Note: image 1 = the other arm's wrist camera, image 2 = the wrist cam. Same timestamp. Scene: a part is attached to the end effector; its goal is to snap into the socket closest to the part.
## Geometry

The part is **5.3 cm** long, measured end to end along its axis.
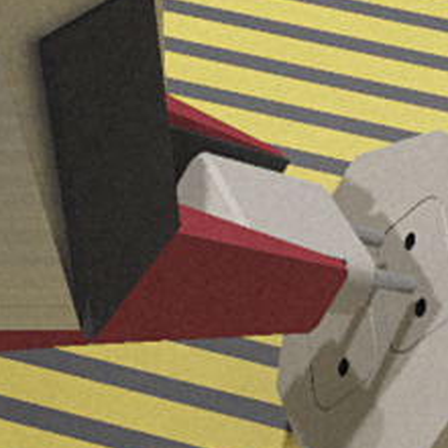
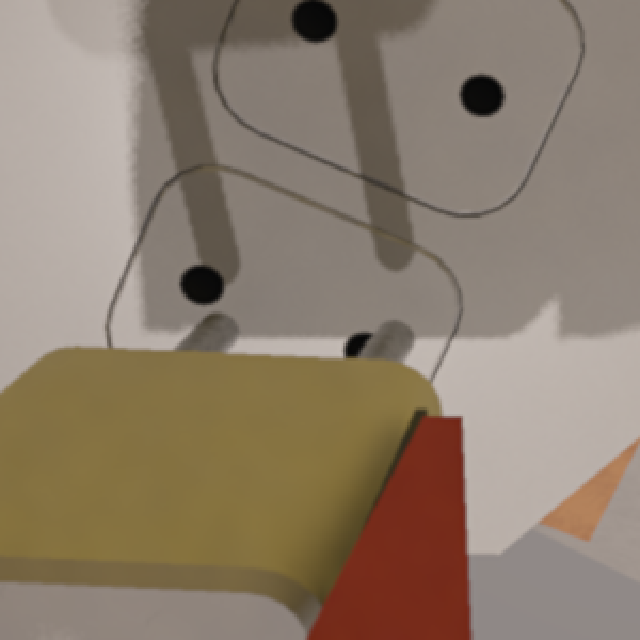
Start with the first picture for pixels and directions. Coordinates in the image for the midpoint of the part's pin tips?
(396, 262)

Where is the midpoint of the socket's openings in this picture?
(415, 273)

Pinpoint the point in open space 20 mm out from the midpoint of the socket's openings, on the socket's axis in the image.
(348, 257)

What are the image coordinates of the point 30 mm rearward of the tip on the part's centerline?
(296, 239)

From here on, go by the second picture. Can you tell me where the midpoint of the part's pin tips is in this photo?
(308, 332)

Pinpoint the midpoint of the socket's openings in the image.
(284, 318)

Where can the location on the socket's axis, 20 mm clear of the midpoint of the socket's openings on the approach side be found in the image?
(223, 404)

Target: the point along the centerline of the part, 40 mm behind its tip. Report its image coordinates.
(136, 553)

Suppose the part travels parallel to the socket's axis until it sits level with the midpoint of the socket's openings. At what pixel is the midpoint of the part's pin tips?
(318, 317)

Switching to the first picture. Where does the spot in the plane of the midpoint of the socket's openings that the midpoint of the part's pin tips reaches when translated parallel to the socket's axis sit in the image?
(409, 265)

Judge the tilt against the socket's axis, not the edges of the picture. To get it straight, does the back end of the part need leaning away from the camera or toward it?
Away from the camera

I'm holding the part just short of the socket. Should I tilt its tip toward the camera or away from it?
Toward the camera.

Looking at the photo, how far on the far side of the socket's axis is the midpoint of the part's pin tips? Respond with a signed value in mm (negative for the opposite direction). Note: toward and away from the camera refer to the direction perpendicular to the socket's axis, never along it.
3.4

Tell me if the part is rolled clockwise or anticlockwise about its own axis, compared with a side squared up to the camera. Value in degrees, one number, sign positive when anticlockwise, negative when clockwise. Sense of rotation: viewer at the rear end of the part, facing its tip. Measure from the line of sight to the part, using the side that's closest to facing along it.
-29.1

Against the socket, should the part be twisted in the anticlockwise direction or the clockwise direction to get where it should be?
clockwise

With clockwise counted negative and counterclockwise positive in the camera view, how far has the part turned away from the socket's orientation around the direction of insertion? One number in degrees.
+23.9°

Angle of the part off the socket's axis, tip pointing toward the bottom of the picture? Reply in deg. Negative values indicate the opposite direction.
-0.8

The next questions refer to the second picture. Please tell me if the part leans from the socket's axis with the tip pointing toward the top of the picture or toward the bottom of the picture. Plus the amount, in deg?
Up, 1.0°

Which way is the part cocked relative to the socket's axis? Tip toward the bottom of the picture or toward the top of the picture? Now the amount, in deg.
Up, 1.0°
